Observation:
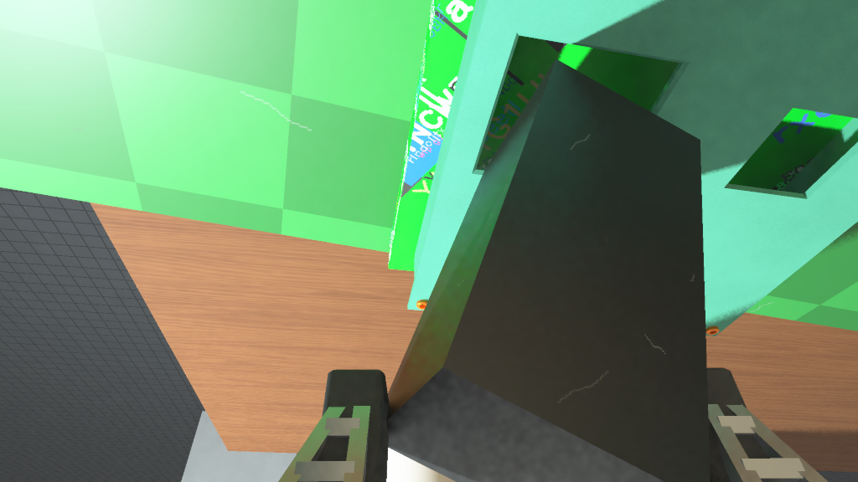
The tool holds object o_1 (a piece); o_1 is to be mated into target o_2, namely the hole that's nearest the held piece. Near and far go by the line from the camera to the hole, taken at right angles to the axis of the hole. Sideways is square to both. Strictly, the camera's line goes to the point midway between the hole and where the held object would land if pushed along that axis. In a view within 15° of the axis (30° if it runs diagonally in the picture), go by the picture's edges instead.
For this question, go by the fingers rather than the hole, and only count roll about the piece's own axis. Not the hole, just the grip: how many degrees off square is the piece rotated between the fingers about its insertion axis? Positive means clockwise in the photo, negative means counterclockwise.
20°
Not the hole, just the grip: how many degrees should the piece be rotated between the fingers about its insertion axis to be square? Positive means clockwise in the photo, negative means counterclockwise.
-20°
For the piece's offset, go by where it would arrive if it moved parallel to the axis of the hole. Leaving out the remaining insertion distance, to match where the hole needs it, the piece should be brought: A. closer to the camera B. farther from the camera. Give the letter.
A
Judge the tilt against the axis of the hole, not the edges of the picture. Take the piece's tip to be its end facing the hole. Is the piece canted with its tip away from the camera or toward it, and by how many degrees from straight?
Tip away from the camera, 10°
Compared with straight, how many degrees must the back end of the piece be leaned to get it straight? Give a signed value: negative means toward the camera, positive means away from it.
+10°
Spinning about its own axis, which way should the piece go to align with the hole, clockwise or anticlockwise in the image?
It should go anticlockwise.
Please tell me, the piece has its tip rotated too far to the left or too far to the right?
Too far to the right.
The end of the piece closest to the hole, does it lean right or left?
It leans right.
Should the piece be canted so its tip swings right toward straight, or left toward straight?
Left
